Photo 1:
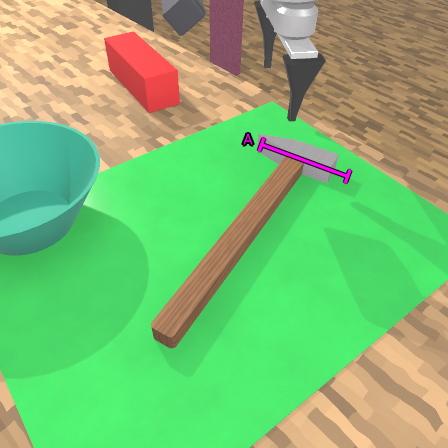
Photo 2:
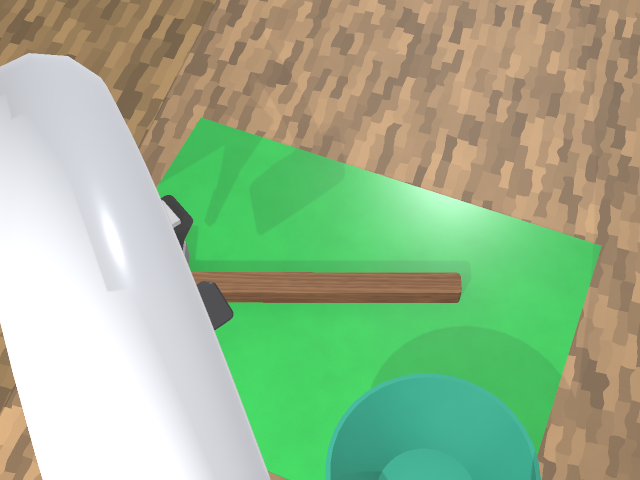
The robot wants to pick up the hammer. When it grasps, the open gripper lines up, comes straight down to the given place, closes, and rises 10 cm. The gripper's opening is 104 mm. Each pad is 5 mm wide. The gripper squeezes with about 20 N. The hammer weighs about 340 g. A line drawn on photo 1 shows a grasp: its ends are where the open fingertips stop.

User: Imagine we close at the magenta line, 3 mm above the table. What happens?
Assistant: It slips out as the fingers close.
